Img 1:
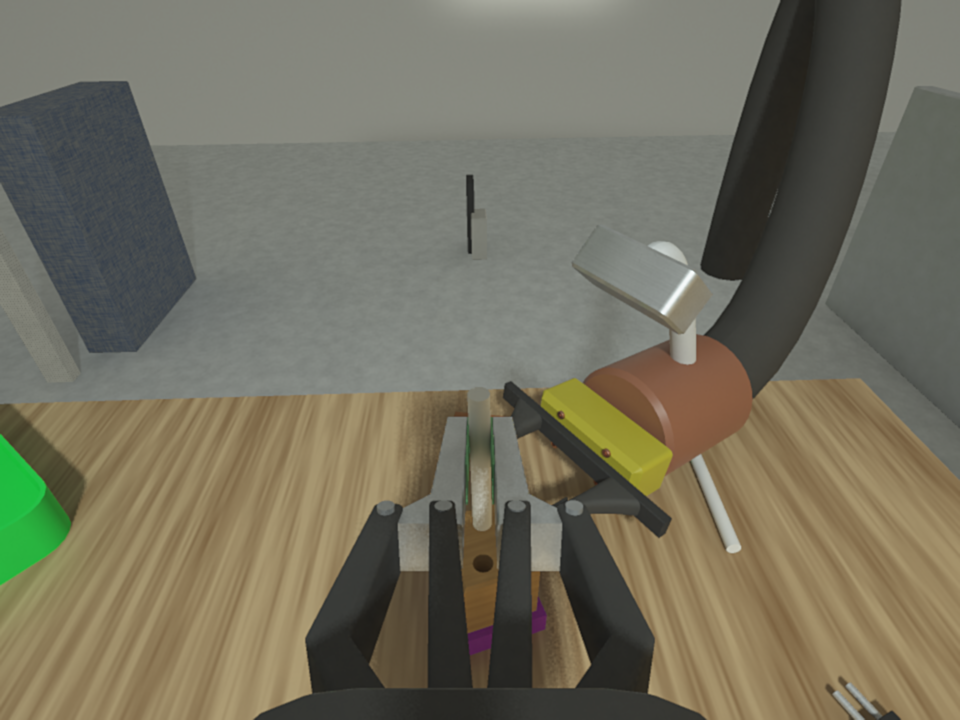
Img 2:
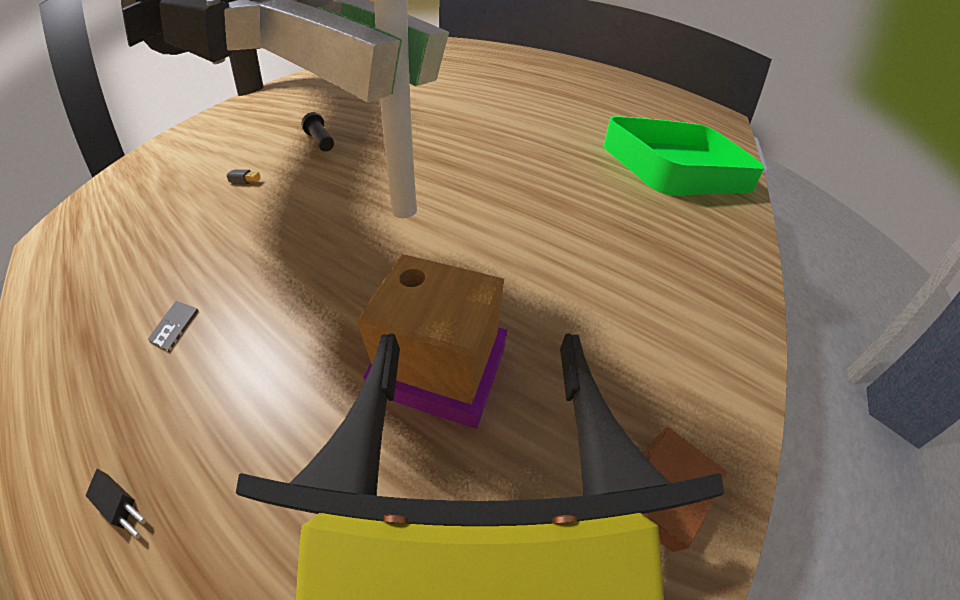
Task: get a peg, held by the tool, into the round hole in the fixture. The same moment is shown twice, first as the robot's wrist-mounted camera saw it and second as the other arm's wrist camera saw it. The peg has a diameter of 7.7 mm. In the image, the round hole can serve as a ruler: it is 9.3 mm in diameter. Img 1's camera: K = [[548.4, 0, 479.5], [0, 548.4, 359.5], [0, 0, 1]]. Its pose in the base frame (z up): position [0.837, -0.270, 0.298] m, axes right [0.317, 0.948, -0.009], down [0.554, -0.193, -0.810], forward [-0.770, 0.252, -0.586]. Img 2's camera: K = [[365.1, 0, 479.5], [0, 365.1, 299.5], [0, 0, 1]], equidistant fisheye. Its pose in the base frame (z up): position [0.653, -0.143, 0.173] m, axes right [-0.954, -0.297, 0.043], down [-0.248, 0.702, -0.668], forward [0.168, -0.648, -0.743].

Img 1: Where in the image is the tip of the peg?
[482, 523]
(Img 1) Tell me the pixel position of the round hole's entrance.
[483, 563]
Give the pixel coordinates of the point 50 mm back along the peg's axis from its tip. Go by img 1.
[479, 436]
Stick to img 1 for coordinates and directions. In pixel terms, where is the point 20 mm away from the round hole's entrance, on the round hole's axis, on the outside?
[482, 535]
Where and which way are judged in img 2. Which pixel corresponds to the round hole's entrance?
[412, 277]
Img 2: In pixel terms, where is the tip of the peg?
[404, 211]
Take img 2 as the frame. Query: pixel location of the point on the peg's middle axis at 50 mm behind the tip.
[392, 44]
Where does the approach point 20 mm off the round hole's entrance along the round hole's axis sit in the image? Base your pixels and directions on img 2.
[406, 233]
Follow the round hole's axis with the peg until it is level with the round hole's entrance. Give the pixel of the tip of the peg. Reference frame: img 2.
[412, 277]
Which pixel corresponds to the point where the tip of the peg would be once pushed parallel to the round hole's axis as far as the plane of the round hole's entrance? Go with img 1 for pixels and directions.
[482, 563]
